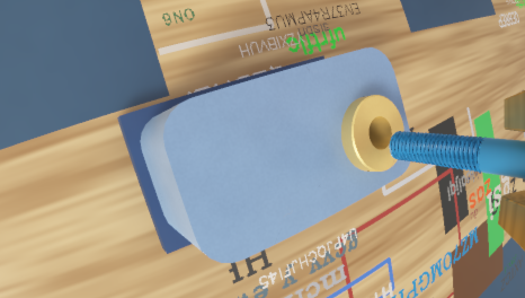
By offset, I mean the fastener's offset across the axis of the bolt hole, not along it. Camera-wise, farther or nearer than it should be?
Farther
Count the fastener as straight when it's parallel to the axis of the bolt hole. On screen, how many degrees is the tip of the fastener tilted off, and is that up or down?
5.8°, up
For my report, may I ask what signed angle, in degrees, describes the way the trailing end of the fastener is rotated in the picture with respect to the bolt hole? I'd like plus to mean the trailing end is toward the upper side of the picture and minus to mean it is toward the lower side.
-5.8°
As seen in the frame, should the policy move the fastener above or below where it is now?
Above
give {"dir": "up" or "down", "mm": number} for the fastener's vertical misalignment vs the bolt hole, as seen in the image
{"dir": "down", "mm": 4}
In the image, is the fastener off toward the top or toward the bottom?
Bottom
